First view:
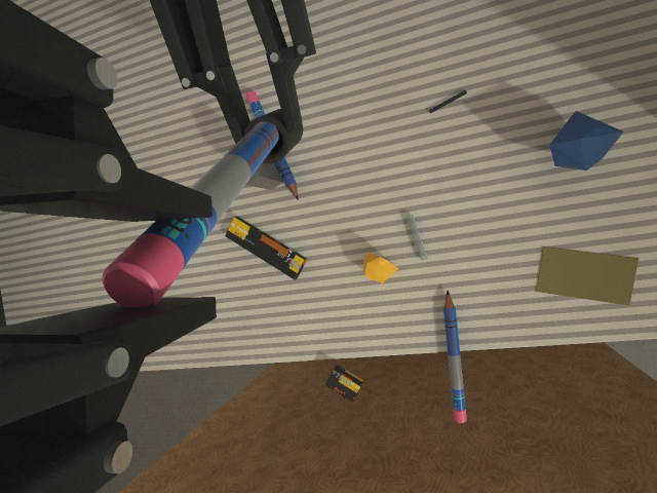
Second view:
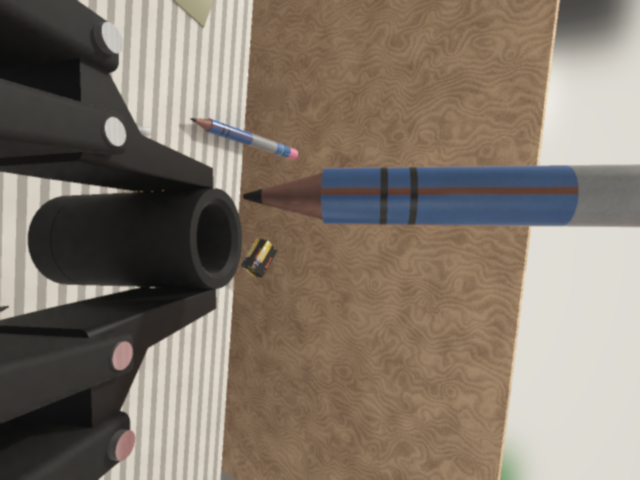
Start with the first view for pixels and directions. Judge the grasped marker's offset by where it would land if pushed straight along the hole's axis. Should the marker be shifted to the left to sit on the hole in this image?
Yes
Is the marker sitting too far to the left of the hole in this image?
No
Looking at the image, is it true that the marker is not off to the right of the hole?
No
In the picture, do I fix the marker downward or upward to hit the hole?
Fix it downward in the picture.
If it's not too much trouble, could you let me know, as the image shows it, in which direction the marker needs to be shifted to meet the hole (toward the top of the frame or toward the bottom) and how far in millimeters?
Toward the bottom of the frame, 10 mm
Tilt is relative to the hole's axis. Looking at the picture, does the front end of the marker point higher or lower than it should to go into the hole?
higher
